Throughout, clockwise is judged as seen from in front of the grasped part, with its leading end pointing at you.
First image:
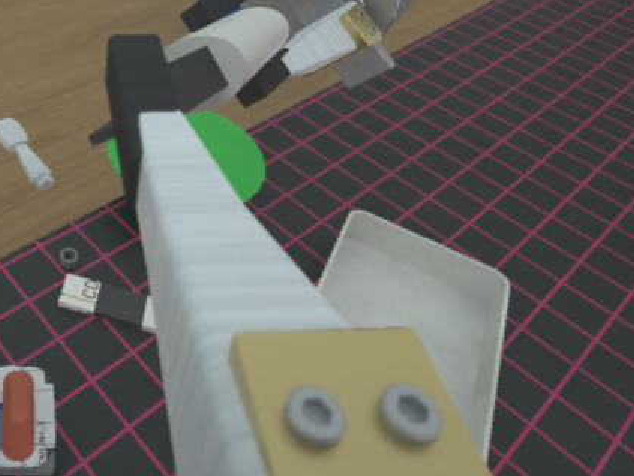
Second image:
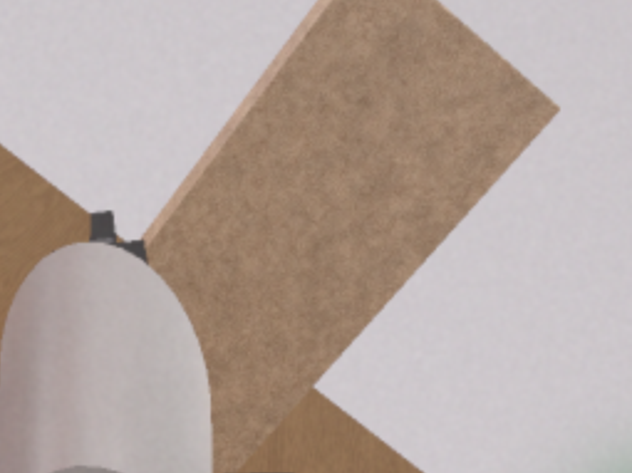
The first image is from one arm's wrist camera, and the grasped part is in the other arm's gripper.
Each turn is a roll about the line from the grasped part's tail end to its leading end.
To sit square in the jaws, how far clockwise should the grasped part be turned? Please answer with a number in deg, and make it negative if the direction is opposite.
-7
